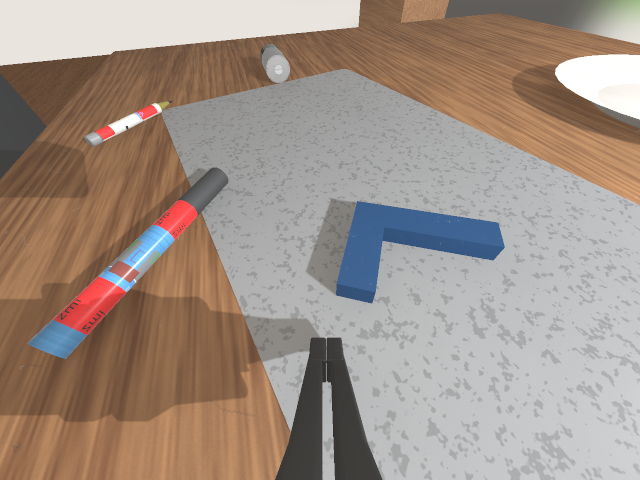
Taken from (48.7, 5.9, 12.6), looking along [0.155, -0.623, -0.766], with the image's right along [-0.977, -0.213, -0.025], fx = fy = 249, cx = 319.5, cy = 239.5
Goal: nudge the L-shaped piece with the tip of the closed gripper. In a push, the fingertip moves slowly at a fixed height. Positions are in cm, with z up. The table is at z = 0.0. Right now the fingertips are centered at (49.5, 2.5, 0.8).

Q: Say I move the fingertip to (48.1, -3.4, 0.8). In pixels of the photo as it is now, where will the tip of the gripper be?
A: (367, 250)

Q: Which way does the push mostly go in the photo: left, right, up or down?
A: up

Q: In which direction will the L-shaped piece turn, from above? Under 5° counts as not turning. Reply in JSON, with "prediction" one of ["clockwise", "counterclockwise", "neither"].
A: {"prediction": "clockwise"}
